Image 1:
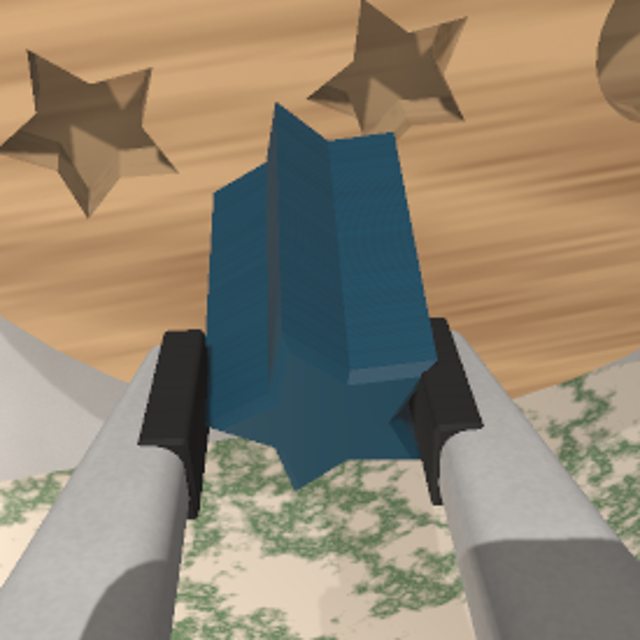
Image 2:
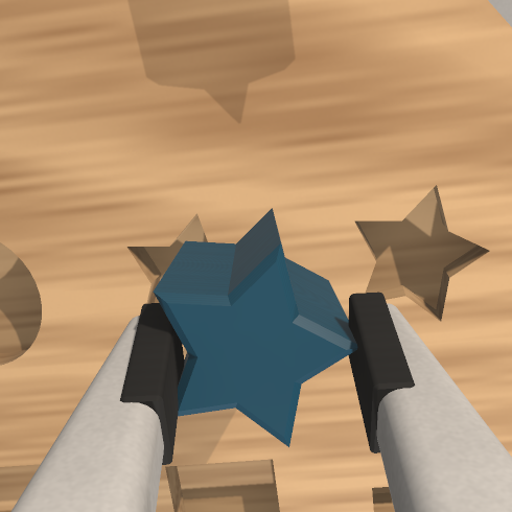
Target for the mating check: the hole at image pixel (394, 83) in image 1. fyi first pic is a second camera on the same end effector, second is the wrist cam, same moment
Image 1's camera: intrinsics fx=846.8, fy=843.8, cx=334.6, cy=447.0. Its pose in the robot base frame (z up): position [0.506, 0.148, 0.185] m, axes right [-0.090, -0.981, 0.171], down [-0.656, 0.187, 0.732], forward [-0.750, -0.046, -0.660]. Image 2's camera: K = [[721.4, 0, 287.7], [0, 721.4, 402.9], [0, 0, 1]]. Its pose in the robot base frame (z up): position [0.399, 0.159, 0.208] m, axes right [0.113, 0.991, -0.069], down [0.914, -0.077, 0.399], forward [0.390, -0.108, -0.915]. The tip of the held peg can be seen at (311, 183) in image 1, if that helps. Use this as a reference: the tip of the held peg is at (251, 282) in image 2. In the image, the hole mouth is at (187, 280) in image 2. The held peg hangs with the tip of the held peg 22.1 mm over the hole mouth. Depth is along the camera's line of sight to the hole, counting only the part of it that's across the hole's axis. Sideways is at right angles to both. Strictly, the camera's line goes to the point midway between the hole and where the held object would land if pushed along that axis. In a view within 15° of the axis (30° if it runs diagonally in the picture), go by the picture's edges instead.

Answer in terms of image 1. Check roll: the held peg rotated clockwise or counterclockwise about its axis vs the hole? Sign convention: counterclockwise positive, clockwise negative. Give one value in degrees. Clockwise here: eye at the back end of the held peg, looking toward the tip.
-4

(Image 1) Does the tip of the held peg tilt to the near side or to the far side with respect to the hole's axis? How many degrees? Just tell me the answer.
0 deg

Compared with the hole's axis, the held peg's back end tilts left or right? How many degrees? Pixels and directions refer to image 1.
Left, 7 deg

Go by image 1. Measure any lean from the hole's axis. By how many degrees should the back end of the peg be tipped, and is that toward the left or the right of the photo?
7°, toward the right.
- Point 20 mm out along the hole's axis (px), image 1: (422, 139)
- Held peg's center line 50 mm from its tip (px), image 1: (328, 417)
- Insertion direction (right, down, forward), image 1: [-0.17, -0.73, 0.66]
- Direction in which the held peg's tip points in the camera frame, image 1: [-0.06, -0.77, 0.63]
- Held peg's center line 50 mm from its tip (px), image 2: (250, 352)
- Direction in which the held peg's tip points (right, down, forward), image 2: [-0.04, -0.35, 0.94]
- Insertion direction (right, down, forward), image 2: [0.07, -0.40, 0.91]
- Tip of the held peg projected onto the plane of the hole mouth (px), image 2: (262, 259)
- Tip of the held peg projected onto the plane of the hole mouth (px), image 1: (292, 118)
